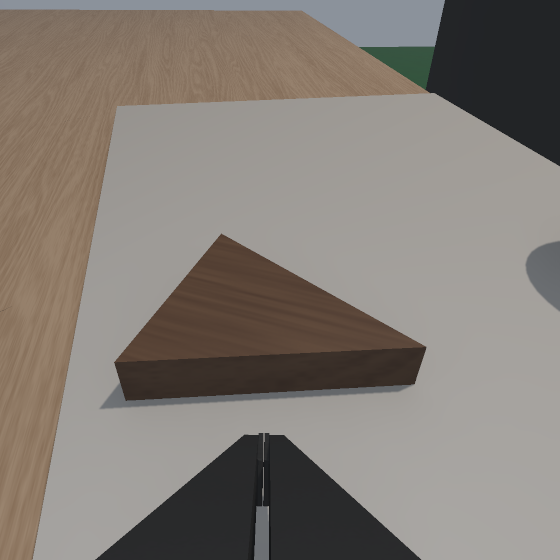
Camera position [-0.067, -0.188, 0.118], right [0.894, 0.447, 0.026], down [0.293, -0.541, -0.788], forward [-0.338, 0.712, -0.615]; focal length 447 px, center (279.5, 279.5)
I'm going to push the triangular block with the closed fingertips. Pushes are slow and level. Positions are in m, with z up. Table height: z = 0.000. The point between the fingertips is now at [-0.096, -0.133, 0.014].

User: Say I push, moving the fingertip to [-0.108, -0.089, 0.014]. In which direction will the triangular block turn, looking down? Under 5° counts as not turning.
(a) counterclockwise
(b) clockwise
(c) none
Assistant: a

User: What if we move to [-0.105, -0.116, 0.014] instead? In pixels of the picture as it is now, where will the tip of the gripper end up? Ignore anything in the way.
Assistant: [263, 391]

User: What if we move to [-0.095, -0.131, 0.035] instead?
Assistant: [273, 399]

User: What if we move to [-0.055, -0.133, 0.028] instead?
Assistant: [445, 502]

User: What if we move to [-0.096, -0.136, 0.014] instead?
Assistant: [258, 462]
